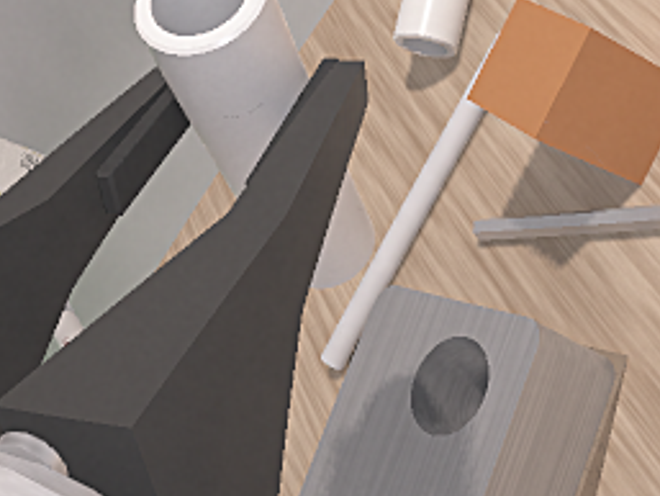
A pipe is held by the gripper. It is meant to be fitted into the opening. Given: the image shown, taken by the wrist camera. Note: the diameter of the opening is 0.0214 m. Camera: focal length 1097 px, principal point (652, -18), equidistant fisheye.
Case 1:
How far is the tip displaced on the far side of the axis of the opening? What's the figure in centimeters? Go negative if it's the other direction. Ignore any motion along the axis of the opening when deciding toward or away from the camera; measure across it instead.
-0.99
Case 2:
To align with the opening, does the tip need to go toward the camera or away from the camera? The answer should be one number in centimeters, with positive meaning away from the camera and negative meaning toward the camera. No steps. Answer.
0.99
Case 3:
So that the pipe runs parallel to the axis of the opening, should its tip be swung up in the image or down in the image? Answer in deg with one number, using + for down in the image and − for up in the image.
-15
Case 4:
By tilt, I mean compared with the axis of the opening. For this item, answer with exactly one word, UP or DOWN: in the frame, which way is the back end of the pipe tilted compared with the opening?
UP
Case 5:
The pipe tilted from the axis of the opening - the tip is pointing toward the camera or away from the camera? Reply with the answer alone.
away
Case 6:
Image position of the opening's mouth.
(448, 385)
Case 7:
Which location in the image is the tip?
(324, 241)
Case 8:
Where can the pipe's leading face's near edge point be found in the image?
(362, 268)
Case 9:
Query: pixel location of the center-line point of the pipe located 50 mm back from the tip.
(232, 63)
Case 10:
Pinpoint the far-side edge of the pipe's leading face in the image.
(287, 215)
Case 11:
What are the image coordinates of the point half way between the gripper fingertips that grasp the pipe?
(268, 74)
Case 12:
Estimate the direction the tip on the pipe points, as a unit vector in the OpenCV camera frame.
[0.00, 0.65, 0.76]
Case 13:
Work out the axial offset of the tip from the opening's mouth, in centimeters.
4.85 cm
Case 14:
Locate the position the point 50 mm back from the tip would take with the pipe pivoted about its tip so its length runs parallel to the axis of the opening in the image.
(77, 94)
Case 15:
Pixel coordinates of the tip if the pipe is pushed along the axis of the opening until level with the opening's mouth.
(509, 338)
